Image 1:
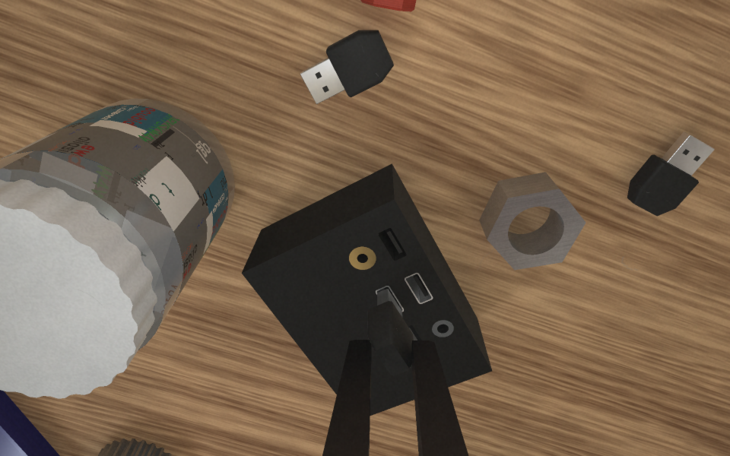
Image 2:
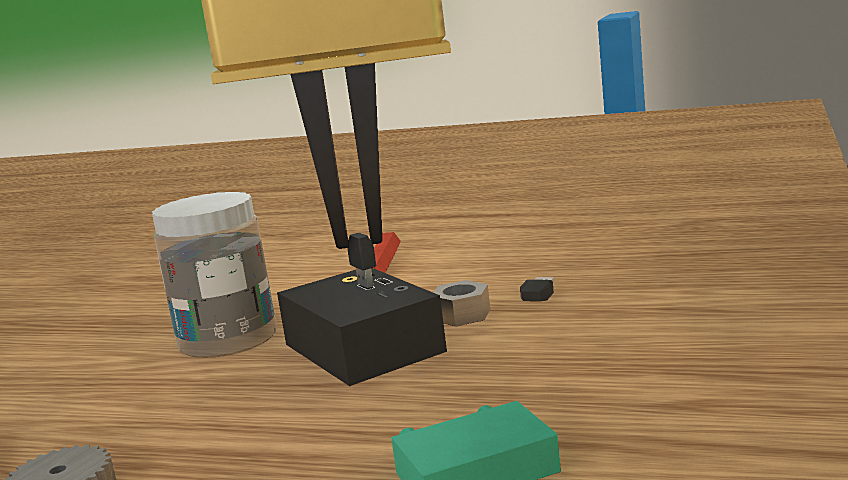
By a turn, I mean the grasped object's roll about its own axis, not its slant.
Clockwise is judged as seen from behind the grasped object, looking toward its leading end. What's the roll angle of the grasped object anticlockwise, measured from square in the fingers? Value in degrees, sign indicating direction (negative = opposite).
+28
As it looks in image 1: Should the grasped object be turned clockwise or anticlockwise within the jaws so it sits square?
clockwise
